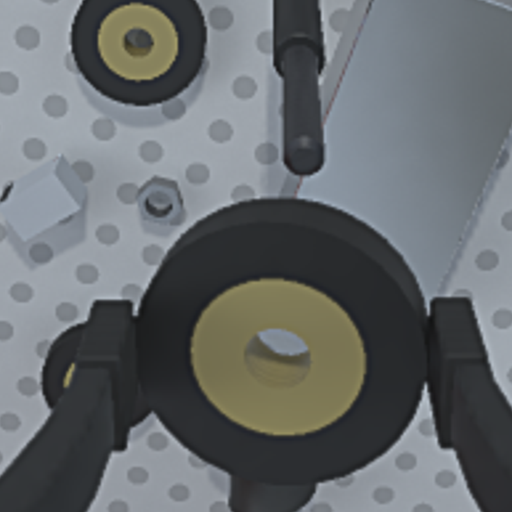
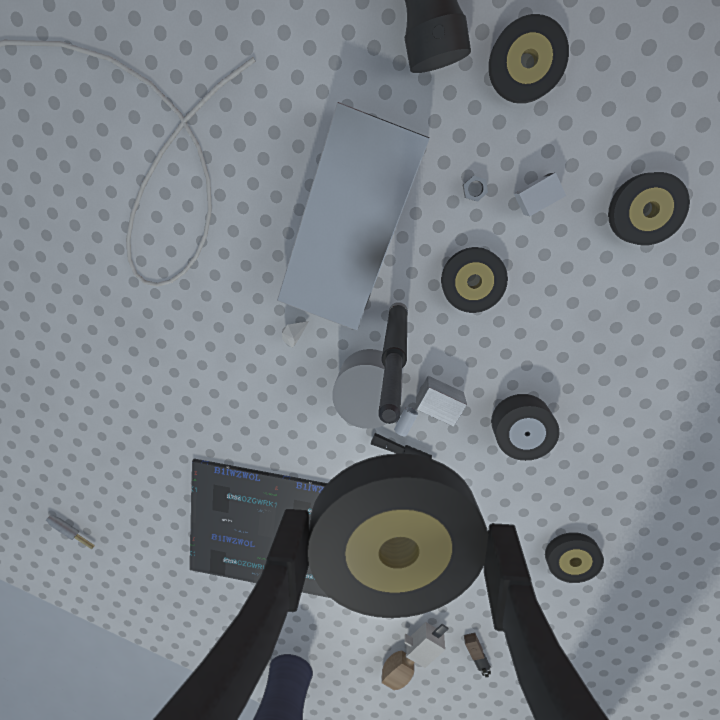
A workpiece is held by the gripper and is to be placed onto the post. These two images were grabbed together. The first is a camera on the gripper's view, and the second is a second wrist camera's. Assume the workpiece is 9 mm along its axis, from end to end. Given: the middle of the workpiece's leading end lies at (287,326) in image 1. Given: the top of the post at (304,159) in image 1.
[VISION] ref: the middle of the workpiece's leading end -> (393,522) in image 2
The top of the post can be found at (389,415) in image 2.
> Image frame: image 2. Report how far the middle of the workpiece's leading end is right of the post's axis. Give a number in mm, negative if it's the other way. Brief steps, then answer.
Leading end at (393,522), post at (389,415)
Gap along the axis ≈ 58.5 mm
Pushed straight on, it lands at (398,413)
Its miss has a component of 9.6 px right
Scale that way ≈ 2.84 px/mm
Offset = 9.6 / 2.84 = 3.4 mm
Answer: 3.4

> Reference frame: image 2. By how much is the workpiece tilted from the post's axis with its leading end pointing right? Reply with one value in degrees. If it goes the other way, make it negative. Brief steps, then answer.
Leading end at (393,522)
10 mm back along its center line: (399,554)
If it were straight, that would be at (392,552)
The difference has a component of 7.0 px right
At about 4.63 px/mm, that's 7.0 / 4.63 = 1.5 mm
Its tail end leans asin(1.5 / 10) = 9° that way, so its leading end points left
Answer: -9

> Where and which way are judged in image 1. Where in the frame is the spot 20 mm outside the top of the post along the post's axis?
(306,205)

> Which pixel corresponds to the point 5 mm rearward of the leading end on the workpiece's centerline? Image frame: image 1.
(282,343)

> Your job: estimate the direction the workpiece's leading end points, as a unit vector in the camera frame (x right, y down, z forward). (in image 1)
[0.13, -0.36, 0.92]

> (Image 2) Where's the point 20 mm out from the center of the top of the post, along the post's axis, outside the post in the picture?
(386,444)

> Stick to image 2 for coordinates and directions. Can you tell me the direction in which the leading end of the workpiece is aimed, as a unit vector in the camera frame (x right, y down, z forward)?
[-0.04, -0.38, 0.93]

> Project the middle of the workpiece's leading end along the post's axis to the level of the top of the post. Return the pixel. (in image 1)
(285,165)

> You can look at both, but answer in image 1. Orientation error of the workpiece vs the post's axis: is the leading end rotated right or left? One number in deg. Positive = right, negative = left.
9

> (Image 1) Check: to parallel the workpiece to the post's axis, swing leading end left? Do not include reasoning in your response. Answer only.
Yes
